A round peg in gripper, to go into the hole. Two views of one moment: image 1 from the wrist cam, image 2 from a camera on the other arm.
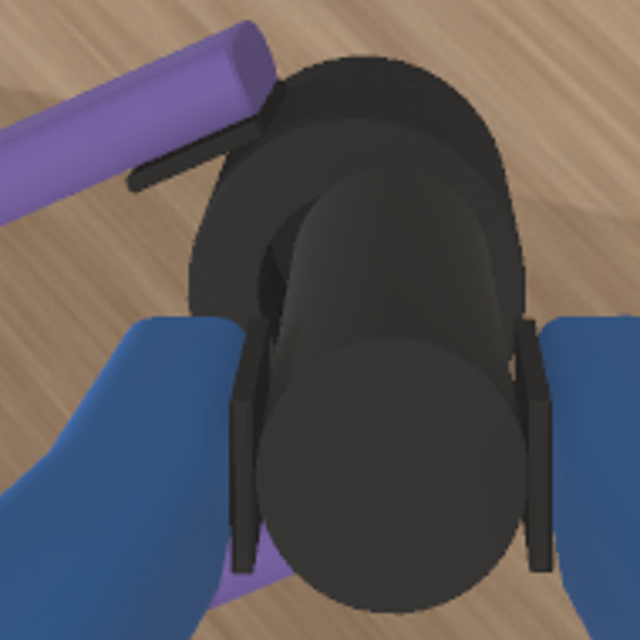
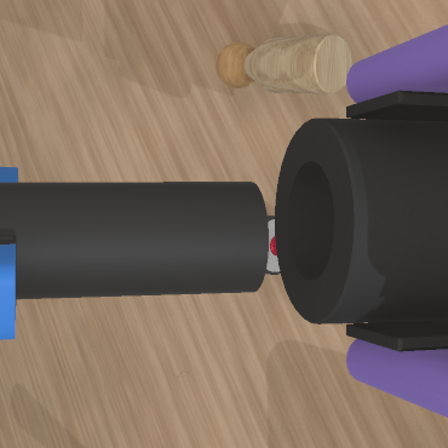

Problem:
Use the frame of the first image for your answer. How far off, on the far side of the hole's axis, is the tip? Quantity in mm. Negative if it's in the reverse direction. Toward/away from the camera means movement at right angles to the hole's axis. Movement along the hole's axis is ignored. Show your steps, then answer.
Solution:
The first image: tip at (390, 266), hole at (356, 289)
The second image: tip at (251, 236), hole at (308, 221)
Let g be the gap along the axis, d the offset away from the first image's camera, and s the offset to the right in the first image
s ≈ 3.1 mm
In the first image it looks -2.2 mm out along the axis: 0.27 g + 0.96 d - 0.03 s = -2.2
In the second image it looks 9.2 mm out along the axis: 0.92 g - 0.18 d + 0.34 s = 9.2
Solving: g = 8.0 mm, d = -4.4 mm
=> -4.4
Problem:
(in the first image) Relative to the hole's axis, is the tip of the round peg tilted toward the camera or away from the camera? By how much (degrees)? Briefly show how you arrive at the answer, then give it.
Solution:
Tip at (390, 266)
50 mm back along its center line: (391, 456)
If it were straight, that would be at (386, 468)
The difference has a component of 12.2 px toward the camera
At about 14.97 px/mm, that's 12.2 / 14.97 = 0.8 mm
Its rear end leans asin(0.8 / 50) = 1° that way, so its tip points away from the camera
=> away, 1°
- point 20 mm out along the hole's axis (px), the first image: (351, 355)
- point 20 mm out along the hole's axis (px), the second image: (184, 221)
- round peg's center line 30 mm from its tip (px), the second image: (64, 240)
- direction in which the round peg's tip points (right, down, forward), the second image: [0.98, -0.01, 0.17]
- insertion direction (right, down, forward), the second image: [0.98, 0.00, 0.19]
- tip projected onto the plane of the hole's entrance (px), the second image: (297, 236)
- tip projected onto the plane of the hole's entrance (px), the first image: (391, 243)
